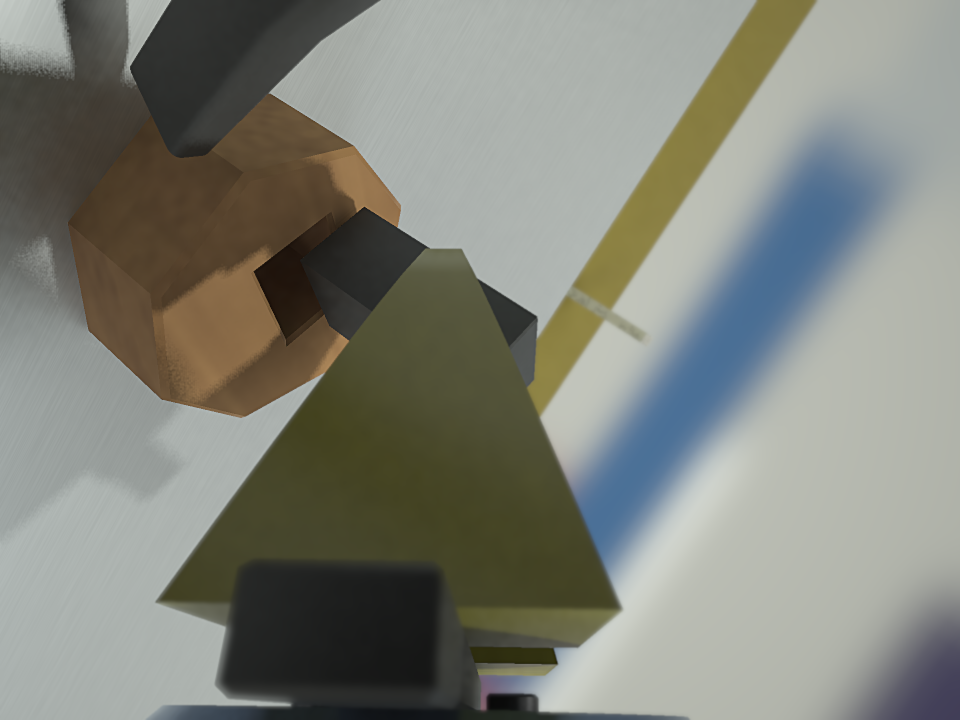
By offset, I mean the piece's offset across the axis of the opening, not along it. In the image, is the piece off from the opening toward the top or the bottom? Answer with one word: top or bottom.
top

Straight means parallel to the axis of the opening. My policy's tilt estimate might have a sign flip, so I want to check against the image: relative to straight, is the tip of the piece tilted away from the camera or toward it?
The tip is tilted away from the camera.

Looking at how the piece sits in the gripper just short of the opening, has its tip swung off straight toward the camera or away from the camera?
Its tip has swung 2° away from the camera.

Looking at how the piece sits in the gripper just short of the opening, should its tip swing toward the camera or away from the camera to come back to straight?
Its tip should swing 2° toward the camera.

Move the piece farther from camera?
No

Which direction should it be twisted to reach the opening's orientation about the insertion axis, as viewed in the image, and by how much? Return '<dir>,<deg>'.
clockwise,2

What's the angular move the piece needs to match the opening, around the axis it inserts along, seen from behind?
2 degrees clockwise
